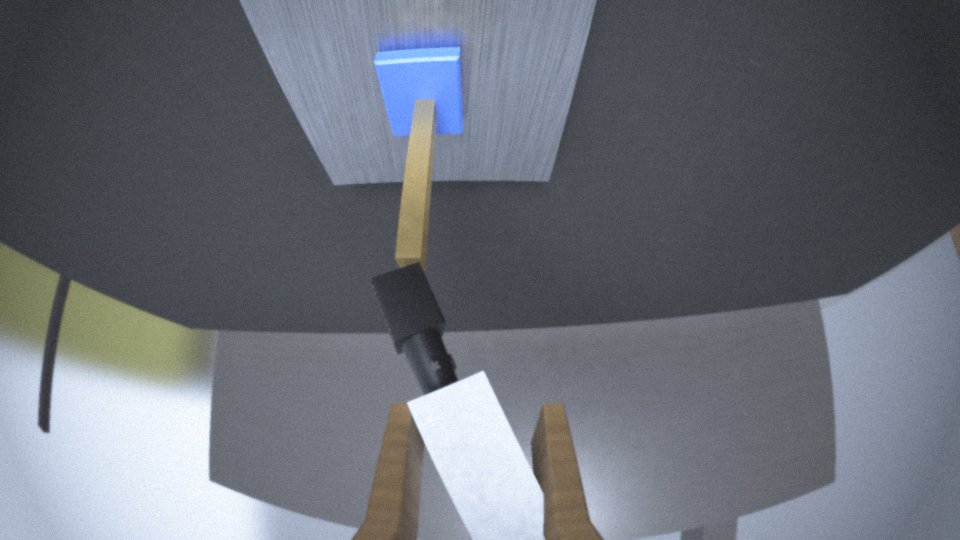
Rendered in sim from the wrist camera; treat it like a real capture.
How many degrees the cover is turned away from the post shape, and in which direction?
9° clockwise
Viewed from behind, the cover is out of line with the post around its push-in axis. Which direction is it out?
Clockwise
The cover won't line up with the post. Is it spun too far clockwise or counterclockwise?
It's spun 9° too far clockwise.
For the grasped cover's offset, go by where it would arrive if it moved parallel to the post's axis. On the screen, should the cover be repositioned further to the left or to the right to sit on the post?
It should be repositioned further to the right.
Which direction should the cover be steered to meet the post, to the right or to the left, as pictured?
It should be steered to the right.
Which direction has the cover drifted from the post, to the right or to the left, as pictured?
It has drifted to the left.
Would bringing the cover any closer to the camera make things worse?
No
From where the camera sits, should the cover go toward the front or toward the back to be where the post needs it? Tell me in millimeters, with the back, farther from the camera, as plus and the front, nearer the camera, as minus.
-1.2 mm
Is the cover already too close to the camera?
No
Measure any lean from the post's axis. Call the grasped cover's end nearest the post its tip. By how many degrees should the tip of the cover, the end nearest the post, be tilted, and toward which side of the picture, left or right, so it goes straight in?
24° to the right
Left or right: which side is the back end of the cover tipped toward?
Right
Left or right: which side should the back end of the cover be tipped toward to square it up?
Left
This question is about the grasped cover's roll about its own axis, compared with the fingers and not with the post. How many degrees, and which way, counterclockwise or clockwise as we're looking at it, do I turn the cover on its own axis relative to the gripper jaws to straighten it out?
10 degrees counterclockwise
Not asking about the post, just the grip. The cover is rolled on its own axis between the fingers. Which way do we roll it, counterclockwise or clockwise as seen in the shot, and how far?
Counterclockwise, 10°
